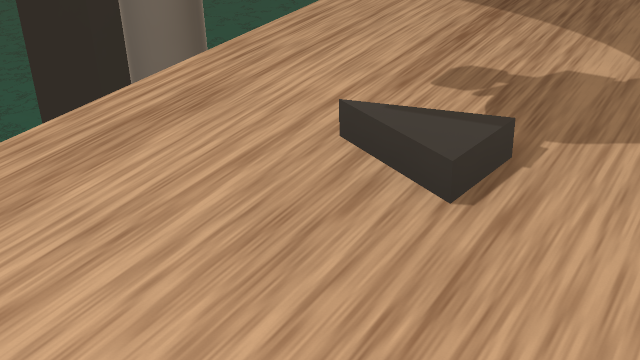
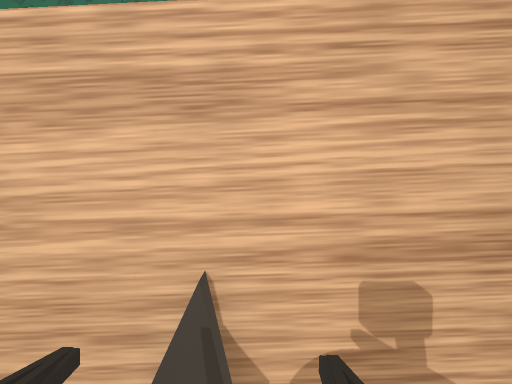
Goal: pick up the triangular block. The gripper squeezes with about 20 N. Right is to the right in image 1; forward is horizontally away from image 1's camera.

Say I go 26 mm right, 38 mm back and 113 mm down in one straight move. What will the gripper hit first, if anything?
Nothing
